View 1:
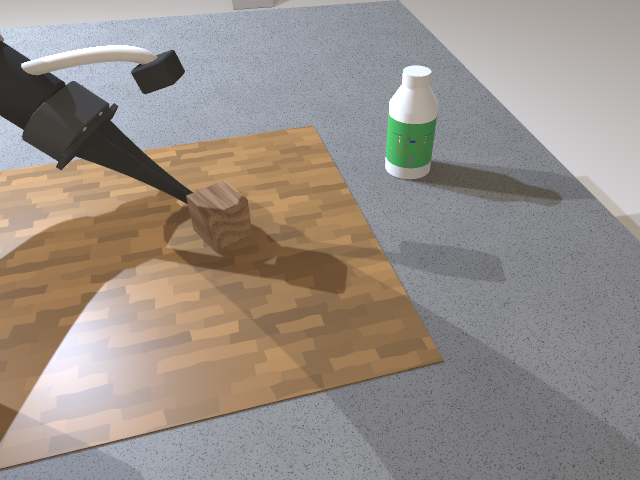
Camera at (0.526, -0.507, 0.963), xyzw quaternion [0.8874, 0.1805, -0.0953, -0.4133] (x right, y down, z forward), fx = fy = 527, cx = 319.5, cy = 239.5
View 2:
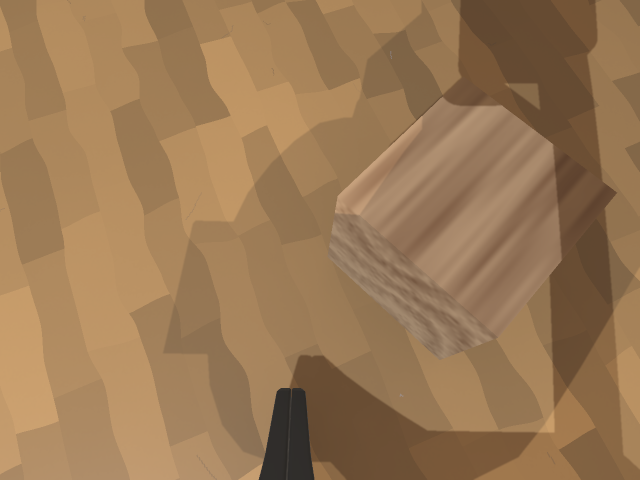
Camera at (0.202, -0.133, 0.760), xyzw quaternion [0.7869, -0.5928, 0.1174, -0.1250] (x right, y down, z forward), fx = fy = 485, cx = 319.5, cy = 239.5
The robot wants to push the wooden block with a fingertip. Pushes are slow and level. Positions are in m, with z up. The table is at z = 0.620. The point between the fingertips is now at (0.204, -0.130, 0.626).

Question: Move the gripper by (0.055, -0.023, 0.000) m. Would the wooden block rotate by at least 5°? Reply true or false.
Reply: true
